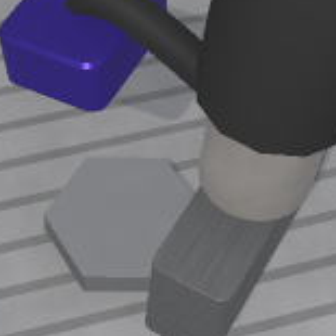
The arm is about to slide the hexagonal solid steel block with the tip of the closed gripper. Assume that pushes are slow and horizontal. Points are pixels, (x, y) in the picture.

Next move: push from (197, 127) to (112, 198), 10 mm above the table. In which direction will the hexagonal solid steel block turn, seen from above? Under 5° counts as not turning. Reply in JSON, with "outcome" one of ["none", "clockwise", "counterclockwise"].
{"outcome": "counterclockwise"}
